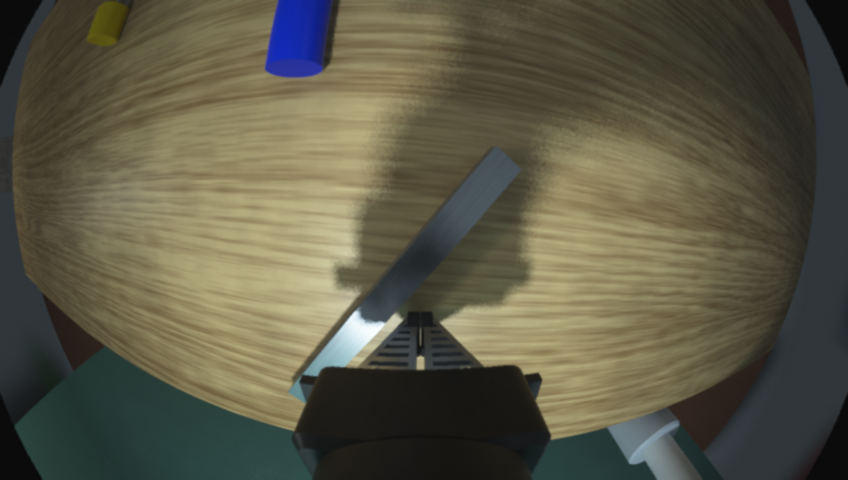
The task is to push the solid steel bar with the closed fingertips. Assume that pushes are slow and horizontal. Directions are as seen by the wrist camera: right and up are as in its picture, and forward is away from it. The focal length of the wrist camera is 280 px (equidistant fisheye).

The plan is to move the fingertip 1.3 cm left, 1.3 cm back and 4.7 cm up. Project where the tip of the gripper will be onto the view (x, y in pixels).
(396, 244)

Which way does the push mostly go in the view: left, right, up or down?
up

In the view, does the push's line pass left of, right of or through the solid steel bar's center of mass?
Right of it

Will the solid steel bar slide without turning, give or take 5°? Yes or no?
No
